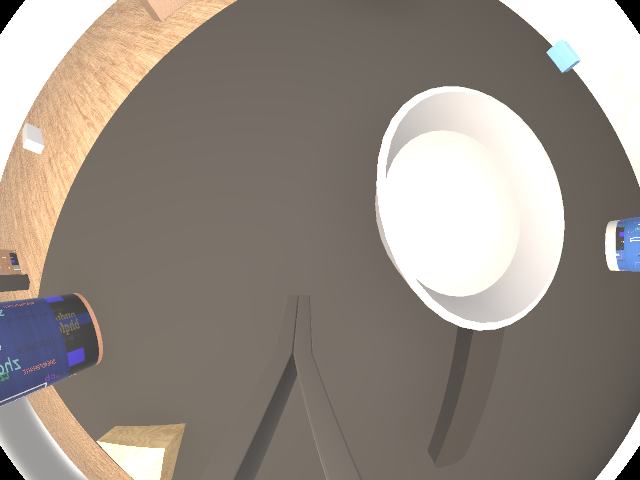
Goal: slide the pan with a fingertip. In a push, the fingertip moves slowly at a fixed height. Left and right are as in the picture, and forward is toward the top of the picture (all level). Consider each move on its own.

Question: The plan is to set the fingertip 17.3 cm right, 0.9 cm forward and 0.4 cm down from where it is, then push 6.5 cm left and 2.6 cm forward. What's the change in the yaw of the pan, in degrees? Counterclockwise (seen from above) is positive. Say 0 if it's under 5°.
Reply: 0

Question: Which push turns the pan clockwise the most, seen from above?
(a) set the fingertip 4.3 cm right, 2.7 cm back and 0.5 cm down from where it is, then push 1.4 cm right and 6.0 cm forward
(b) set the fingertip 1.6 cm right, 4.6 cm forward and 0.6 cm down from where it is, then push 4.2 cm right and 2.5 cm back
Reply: (a)

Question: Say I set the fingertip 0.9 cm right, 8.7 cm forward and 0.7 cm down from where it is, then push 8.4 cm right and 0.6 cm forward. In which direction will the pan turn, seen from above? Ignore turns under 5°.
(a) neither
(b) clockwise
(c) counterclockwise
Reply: b
